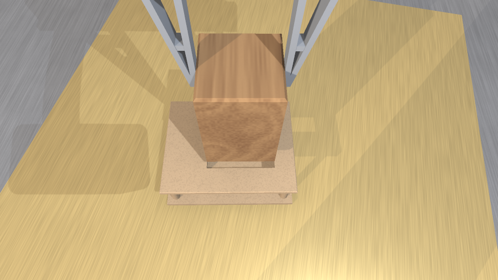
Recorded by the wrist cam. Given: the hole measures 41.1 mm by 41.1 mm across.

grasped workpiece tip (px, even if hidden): (240, 133)
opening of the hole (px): (240, 138)
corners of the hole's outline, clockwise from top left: (209, 111), (271, 111), (274, 167), (206, 168)
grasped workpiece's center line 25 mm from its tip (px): (240, 110)
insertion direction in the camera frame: [-0.02, 0.47, 0.88]
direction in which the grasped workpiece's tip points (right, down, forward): [-0.02, 0.47, 0.88]
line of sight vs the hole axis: 29°
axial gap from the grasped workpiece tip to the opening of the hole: 6.1 mm
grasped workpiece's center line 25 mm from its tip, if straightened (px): (240, 110)
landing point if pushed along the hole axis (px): (240, 137)
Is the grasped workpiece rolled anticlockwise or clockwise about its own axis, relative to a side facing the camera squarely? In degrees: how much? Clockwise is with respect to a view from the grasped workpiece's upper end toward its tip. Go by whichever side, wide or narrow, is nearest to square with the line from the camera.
0°
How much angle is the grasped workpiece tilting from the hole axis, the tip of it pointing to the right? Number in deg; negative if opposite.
0
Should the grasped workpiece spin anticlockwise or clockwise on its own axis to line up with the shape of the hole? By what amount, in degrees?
0°
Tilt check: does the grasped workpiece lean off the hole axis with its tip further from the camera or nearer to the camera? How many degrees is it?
0°
